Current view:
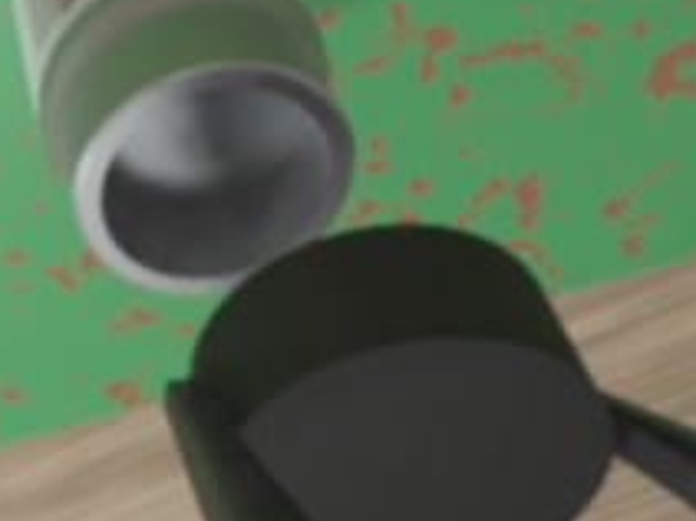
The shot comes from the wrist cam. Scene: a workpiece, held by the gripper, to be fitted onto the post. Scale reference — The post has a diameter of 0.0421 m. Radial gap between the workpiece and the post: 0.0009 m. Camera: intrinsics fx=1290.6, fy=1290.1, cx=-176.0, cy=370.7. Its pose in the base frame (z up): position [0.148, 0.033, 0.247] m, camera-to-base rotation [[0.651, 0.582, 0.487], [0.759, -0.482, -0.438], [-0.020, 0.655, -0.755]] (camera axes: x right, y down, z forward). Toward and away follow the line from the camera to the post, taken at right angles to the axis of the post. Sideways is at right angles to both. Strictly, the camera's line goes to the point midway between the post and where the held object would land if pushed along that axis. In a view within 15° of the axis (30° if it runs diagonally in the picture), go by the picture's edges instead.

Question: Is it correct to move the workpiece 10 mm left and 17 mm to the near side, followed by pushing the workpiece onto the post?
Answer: Not yet. Swing the workpiece's tail end 3.0 deg right, pivoting on its leading end. Then make that move, and guide it straight on.
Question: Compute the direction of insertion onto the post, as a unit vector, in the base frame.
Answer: [0.00, 0.00, -1.00]
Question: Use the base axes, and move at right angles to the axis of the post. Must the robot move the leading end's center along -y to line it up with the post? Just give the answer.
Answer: yes
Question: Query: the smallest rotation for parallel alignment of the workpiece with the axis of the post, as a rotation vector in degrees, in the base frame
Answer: [-3, 1, 0]
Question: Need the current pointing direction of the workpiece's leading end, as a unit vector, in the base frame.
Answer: [0.01, 0.05, -1.00]
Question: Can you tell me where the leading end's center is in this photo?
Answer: [363, 360]
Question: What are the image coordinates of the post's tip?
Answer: [214, 188]
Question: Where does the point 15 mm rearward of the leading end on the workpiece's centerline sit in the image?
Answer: [391, 436]
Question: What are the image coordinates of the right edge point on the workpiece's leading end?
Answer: [547, 301]
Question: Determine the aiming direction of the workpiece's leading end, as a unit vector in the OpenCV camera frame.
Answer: [0.07, -0.67, 0.74]
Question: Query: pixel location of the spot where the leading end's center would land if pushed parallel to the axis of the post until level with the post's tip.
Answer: [309, 242]
